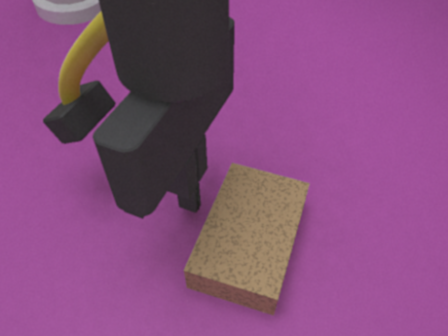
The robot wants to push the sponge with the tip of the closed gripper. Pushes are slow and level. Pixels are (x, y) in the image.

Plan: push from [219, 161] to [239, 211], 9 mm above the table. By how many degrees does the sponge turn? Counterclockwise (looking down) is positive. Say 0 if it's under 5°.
-16
